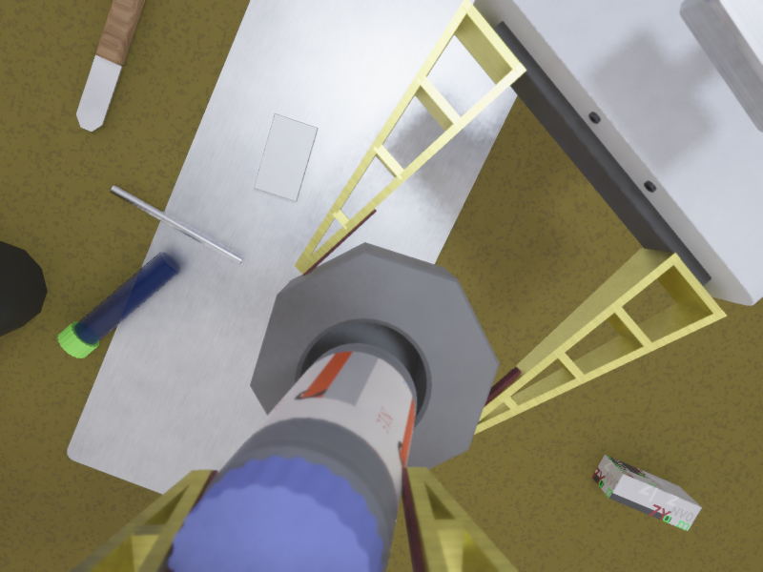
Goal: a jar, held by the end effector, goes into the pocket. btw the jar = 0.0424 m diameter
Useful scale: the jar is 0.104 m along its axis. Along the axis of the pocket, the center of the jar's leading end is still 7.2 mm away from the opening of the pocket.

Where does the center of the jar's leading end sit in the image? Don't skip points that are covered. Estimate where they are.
(359, 397)

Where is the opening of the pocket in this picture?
(363, 385)

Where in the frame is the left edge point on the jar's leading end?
(309, 393)

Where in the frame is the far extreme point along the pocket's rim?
(361, 446)

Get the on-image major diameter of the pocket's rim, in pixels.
128 px

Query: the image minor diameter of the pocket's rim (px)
122 px

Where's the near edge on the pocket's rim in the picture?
(365, 323)

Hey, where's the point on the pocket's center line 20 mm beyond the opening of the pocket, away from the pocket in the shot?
(362, 404)

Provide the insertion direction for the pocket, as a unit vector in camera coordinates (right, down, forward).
[-0.03, -0.16, 0.99]

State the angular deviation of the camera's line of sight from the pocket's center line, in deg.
19°

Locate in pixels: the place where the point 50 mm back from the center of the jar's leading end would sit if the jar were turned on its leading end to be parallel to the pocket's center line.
(357, 458)

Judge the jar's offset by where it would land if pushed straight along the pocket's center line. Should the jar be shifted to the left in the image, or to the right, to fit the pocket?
It should be shifted to the right.

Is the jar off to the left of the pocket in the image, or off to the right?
It's off to the left.

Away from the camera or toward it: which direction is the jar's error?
Away from the camera.

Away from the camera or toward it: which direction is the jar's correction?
Toward the camera.

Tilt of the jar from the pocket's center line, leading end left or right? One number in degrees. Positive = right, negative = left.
+9

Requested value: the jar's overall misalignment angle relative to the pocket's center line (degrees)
9°
